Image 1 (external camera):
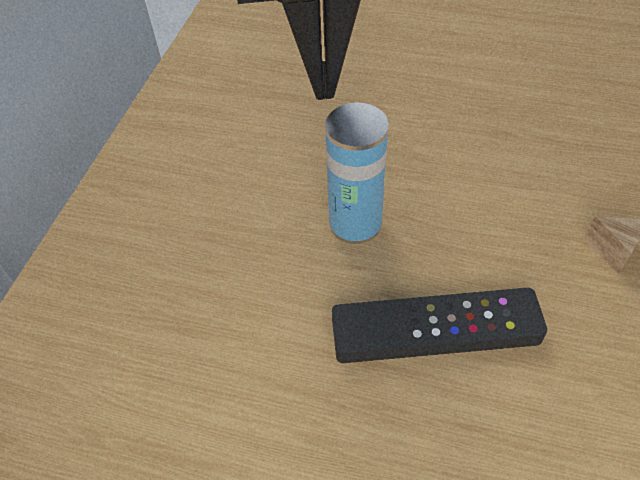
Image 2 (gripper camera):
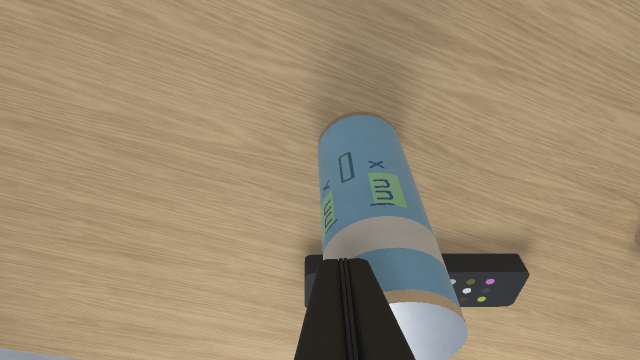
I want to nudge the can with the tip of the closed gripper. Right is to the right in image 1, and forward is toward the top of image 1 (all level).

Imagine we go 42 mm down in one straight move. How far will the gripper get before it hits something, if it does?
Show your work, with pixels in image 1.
Path of the gripper's tip: (325, 98) to (326, 132)
Height above the table: 129 mm to 87 mm
Nothing is in the way.
Answer: All the way
